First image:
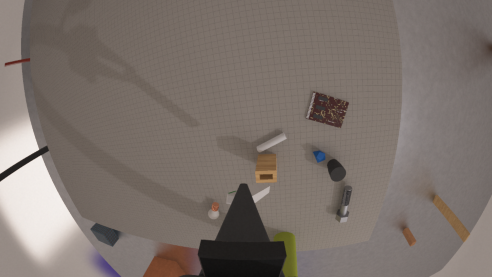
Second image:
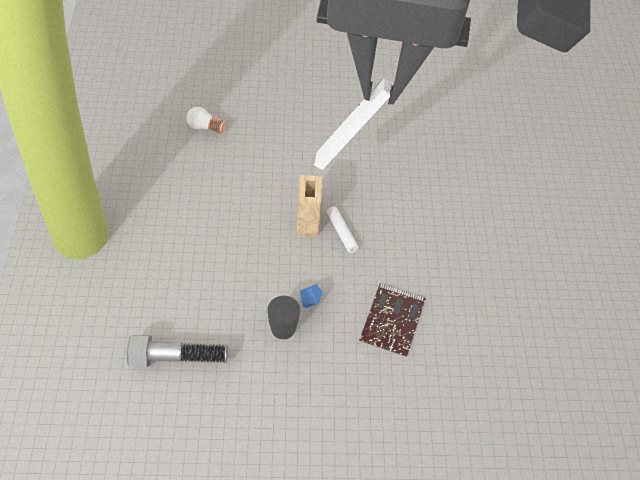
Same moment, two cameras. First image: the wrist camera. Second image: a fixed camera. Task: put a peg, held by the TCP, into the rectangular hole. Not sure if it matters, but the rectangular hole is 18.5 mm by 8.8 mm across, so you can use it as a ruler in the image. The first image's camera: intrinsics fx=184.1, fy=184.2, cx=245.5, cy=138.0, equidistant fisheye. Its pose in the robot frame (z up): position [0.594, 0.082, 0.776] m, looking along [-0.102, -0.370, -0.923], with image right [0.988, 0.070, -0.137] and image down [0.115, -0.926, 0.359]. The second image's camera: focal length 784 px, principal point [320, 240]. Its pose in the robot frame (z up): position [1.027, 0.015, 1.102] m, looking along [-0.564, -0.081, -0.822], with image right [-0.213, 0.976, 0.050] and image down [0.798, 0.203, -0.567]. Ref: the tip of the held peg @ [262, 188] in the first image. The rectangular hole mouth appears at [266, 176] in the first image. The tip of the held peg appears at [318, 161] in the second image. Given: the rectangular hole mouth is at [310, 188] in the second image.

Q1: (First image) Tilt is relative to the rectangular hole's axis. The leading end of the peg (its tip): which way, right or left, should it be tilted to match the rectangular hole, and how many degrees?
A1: Left, 10°
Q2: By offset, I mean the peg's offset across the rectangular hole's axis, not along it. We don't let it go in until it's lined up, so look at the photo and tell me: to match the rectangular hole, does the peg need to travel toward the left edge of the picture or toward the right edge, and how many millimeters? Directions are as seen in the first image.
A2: Toward the right edge, 3 mm
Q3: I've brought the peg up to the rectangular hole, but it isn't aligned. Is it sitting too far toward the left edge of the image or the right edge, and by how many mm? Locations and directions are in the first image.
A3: The left edge, 3 mm
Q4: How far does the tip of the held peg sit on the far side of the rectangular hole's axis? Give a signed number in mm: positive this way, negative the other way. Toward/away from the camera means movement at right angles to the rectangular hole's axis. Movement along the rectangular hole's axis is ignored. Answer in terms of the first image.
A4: -5
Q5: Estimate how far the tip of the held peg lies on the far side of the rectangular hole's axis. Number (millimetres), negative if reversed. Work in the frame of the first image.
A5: -5
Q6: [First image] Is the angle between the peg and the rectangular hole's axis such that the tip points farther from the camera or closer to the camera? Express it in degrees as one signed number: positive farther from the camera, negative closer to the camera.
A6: 30
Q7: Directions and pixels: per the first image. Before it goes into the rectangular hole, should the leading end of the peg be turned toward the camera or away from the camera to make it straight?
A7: toward
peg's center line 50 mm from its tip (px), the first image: [252, 193]
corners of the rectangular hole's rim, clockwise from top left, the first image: [259, 174], [272, 173], [272, 179], [259, 179]
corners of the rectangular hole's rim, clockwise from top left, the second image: [305, 180], [315, 180], [314, 197], [304, 196]
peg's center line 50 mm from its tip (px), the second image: [353, 124]
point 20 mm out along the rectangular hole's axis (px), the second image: [311, 174]
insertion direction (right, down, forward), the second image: [-0.05, 0.57, 0.82]
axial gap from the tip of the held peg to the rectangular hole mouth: 35 mm
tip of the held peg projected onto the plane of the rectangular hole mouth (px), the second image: [316, 187]
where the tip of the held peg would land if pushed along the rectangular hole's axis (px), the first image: [264, 173]
